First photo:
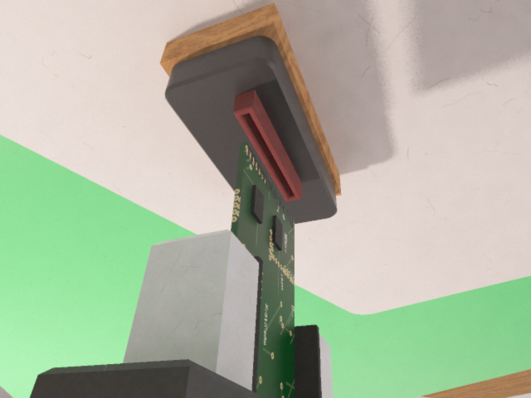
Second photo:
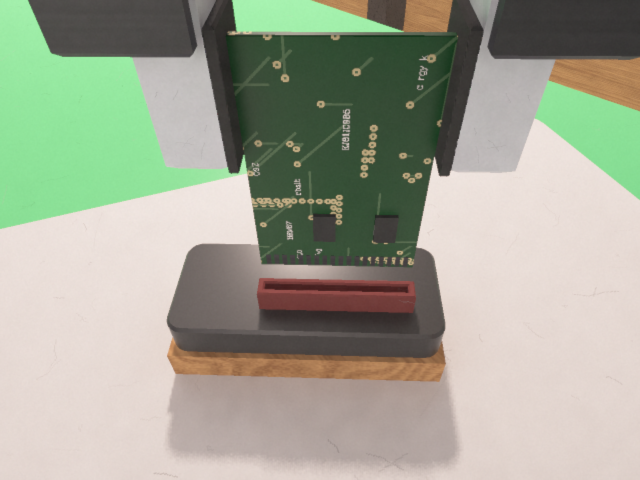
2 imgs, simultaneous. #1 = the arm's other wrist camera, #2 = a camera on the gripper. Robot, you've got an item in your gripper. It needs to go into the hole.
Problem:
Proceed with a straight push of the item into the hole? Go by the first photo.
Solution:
Yes. It's lined up and straight, so guide it straight in.
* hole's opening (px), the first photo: (271, 161)
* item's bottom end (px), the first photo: (270, 186)
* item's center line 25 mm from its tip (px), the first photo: (267, 265)
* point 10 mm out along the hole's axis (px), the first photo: (270, 187)
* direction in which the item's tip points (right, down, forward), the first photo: [0.04, -0.81, 0.59]
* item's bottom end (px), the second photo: (336, 263)
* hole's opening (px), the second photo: (336, 286)
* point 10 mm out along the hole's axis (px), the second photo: (336, 262)
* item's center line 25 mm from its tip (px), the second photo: (338, 188)
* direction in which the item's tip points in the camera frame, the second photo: [0.01, 0.69, 0.72]
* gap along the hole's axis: 9.4 mm
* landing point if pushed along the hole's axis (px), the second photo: (336, 286)
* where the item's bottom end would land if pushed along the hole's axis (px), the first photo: (271, 161)
